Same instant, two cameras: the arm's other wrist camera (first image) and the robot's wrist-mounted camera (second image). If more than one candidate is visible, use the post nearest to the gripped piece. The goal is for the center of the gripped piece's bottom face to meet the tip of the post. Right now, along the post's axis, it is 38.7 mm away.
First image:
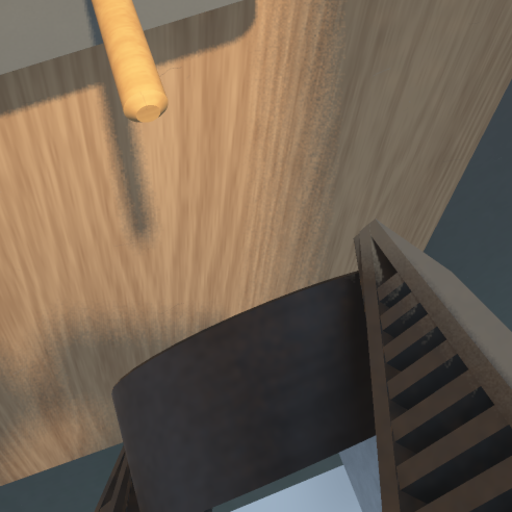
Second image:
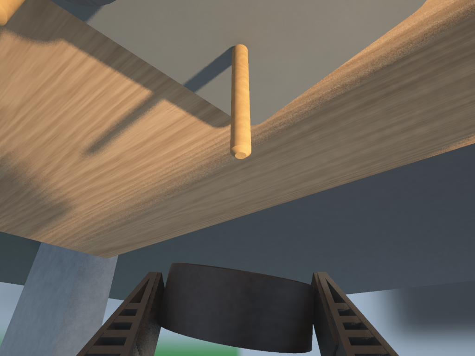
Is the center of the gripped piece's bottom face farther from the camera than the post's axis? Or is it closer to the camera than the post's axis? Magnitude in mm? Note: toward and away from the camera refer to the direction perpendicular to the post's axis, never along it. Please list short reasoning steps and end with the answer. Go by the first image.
The first image: leading end at (270, 331), post at (148, 113)
The second image: leading end at (241, 275), post at (240, 155)
Let g be the gap along the axis, d the offset away from the first image's camera, and s the offset to the right in the first image
s ≈ 6.2 mm
In the first image it looks 33.0 mm out along the axis: 0.73 g + 0.68 d - 0.03 s = 33.0
In the second image it looks -0.1 mm across the axis (right is positive): -0.67 d + 0.74 s = -0.1
Solving: g = 38.9 mm, d = 7.0 mm
=> farther, 7.0 mm

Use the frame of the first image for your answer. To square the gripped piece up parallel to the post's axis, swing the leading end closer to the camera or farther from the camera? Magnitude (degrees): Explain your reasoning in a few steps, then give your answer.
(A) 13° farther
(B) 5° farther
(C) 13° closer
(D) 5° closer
If it were straight, the gripped piece would be seen about 69° from end-on
It's seen about 82° from end-on
Its tail end leans 82 - 69 = 13° farther from the camera, so its leading end points closer to the camera
=> A
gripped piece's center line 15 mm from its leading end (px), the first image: (313, 448)
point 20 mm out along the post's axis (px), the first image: (179, 211)
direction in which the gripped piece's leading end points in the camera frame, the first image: [-0.36, -0.83, 0.43]
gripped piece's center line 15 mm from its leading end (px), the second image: (233, 331)
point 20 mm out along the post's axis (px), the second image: (241, 206)
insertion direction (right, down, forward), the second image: [0.00, -0.84, 0.54]
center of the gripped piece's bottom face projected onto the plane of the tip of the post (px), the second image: (240, 170)
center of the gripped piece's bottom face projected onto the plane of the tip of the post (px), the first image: (192, 127)
